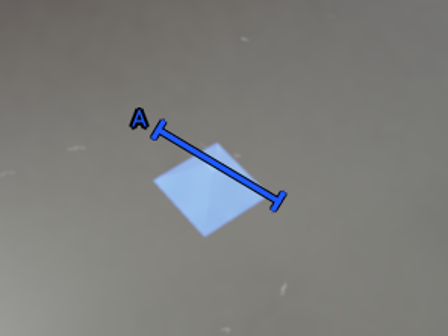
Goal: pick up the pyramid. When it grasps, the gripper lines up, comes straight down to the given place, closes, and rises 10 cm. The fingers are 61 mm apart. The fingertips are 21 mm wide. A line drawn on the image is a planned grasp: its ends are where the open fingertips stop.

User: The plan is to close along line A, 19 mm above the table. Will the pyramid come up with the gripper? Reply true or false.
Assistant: false
